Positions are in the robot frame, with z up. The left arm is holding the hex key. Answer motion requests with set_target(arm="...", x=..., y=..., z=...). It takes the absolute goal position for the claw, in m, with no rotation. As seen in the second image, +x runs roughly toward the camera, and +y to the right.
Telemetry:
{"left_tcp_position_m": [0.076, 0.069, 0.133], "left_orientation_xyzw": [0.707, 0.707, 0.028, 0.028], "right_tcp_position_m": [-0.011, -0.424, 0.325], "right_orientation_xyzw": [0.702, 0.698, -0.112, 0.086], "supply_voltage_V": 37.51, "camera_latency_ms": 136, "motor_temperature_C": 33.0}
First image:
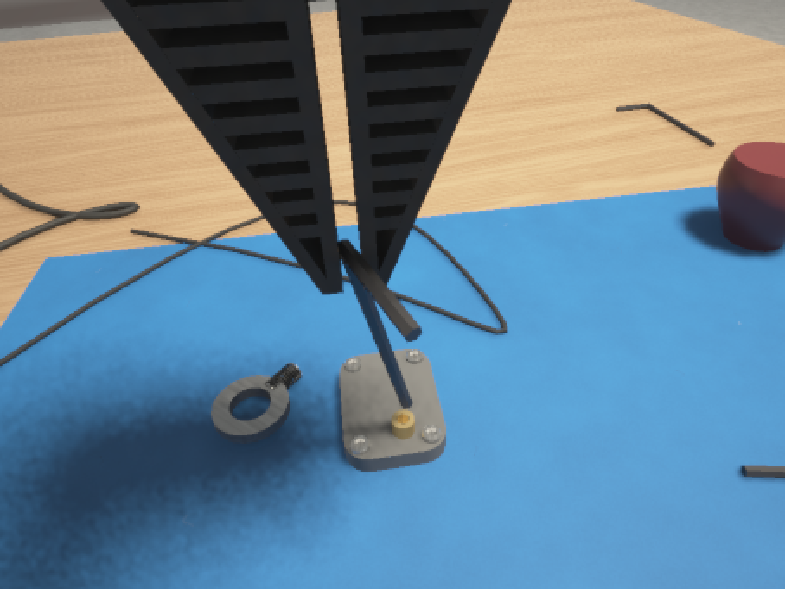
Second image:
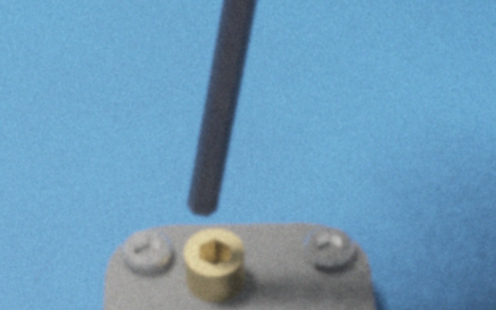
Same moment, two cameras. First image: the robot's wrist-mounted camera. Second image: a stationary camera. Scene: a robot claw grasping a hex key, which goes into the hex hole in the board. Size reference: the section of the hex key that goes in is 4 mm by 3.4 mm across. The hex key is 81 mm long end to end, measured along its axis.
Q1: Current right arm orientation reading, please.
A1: [0.702, 0.698, -0.112, 0.086]

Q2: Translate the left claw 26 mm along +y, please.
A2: set_target(arm="left", x=0.076, y=0.095, z=0.133)

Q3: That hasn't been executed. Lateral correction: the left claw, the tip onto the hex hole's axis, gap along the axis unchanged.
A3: set_target(arm="left", x=0.077, y=0.070, z=0.133)
